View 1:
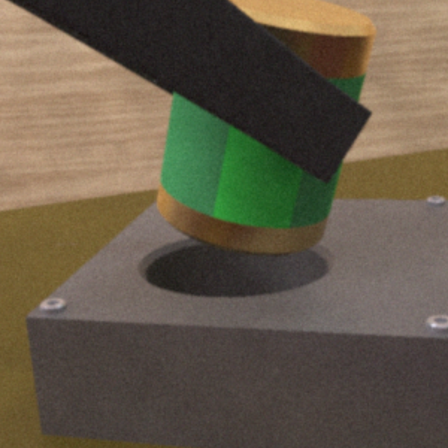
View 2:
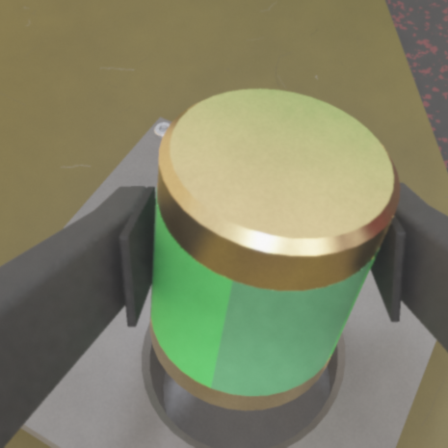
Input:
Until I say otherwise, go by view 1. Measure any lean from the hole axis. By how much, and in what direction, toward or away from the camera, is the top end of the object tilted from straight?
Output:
6° toward the camera
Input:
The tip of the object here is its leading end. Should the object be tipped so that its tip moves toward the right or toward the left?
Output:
Its tip should move toward the right.
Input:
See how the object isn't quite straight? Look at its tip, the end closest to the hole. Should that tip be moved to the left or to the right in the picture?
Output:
Right
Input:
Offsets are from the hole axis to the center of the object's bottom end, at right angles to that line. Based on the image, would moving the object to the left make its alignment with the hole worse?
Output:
No
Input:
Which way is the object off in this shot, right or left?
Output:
It's off to the right.
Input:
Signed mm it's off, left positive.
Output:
-2 mm
